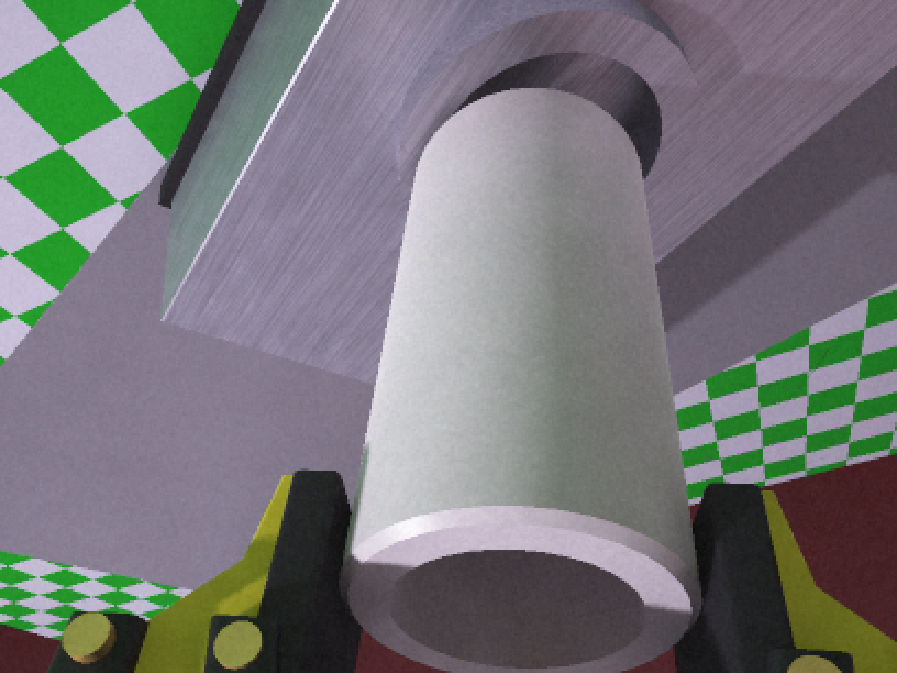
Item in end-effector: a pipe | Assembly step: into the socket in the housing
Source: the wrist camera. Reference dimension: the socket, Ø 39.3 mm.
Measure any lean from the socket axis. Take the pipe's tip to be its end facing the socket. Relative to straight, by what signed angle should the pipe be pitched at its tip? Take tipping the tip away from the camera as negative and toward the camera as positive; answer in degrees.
+11°
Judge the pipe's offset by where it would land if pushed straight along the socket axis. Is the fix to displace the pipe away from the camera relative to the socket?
No
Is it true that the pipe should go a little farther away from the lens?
No
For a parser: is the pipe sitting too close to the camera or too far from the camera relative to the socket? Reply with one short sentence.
It is too far from the camera.
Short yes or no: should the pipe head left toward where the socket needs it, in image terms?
No
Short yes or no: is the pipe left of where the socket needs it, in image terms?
Yes
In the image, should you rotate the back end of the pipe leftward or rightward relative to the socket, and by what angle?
Rightward, 8°
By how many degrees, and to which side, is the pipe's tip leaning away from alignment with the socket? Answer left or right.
8 degrees, right
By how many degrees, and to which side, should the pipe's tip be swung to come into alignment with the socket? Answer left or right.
8 degrees, left
